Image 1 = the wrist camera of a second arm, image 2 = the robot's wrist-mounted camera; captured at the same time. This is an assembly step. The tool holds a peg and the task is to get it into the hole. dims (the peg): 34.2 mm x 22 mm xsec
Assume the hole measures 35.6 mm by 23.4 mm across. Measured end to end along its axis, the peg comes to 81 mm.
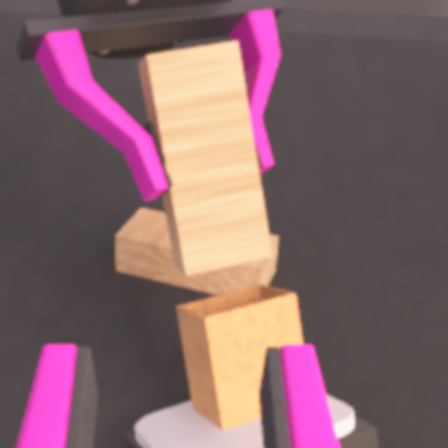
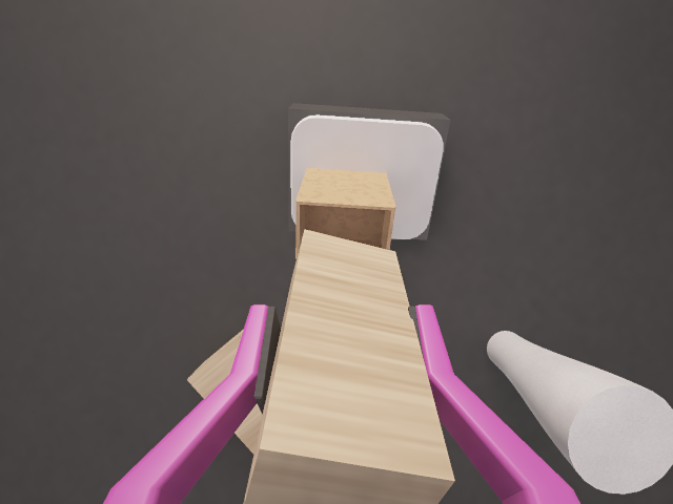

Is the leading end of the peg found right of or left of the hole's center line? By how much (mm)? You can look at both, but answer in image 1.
Left, 2.6 mm
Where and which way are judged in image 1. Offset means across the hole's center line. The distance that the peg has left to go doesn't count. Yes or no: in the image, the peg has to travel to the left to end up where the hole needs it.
No
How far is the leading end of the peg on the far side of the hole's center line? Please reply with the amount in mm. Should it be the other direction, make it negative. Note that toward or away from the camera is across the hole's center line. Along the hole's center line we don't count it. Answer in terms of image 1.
5.2
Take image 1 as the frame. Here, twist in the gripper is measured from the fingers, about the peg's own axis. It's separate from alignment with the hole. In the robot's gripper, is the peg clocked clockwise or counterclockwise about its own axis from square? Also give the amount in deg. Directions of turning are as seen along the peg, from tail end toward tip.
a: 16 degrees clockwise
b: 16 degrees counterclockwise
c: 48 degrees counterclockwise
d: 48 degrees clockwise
a
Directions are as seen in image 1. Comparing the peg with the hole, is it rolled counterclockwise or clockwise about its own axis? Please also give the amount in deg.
Clockwise, 12 degrees
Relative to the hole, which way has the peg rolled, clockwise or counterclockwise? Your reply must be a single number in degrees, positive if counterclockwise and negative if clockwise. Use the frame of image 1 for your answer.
-12
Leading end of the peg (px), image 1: (222, 261)
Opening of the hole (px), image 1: (234, 299)
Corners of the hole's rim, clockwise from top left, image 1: (181, 305), (259, 285), (289, 293), (207, 316)
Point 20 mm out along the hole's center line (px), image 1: (227, 249)
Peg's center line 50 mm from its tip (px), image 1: (200, 134)
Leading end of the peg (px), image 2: (342, 265)
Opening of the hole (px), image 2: (343, 234)
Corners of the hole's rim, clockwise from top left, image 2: (299, 204), (391, 210), (384, 261), (299, 256)
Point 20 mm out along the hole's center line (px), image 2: (343, 259)
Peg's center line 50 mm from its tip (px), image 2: (342, 368)
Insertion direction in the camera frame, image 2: [0.02, -0.48, 0.88]
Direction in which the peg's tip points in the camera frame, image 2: [0.00, -0.48, 0.88]
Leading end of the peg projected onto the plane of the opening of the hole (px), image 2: (343, 246)
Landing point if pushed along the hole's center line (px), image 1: (227, 297)
